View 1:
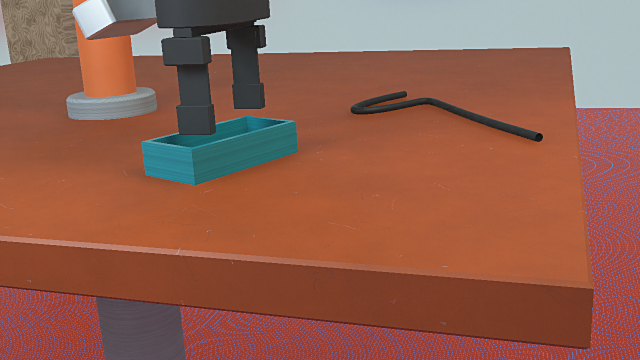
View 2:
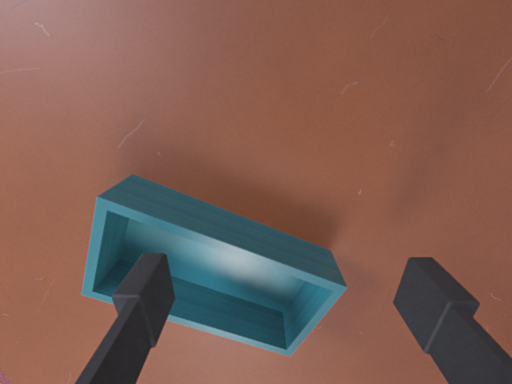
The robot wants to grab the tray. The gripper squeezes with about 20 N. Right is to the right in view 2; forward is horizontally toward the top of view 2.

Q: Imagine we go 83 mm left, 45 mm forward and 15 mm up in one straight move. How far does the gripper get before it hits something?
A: All the way
